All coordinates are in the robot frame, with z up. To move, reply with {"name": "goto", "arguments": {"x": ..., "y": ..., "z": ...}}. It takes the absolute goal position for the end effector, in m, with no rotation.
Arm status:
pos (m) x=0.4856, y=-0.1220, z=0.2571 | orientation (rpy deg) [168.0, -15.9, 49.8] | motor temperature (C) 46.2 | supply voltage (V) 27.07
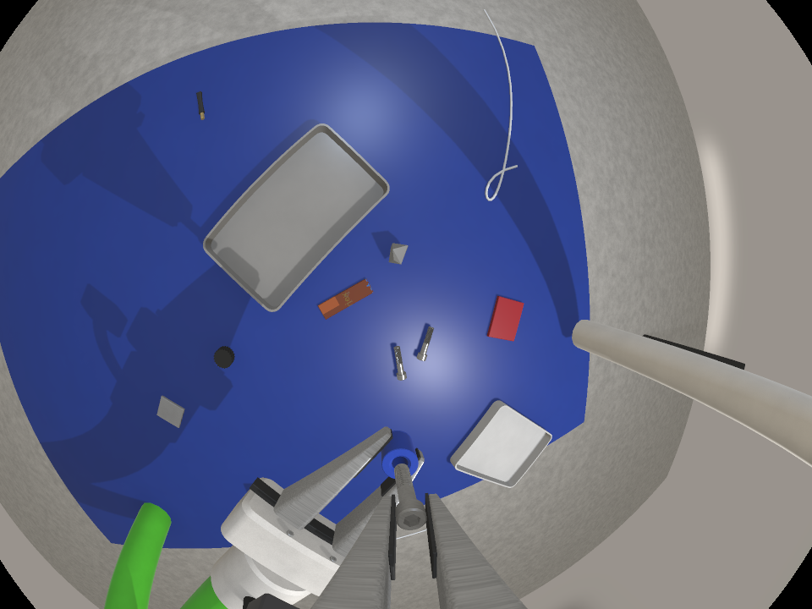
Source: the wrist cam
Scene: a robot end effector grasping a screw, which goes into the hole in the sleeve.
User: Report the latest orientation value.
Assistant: [168.0, -15.9, 49.8]
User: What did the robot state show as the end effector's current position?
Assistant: x=0.4856, y=-0.1220, z=0.2571
